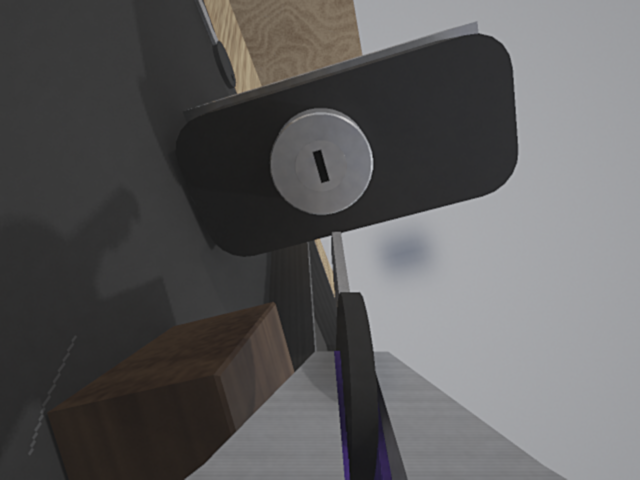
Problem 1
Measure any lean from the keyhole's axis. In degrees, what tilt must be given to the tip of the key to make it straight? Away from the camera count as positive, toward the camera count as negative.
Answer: +7°
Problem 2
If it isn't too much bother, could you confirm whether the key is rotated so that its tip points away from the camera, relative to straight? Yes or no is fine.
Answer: No
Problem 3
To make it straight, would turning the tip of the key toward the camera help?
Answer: No
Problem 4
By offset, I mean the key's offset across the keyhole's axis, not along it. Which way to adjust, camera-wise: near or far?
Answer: Near.
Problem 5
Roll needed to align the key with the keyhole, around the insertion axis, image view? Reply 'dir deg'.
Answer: ccw 16
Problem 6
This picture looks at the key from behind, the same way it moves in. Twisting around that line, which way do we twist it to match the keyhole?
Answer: Counterclockwise.
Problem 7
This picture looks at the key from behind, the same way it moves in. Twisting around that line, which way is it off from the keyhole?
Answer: Clockwise.
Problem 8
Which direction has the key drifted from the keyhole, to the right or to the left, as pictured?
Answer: It has drifted to the right.
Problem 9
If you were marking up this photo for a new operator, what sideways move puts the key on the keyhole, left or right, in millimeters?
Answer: Left, 2 mm
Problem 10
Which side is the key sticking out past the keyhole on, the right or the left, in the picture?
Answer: right
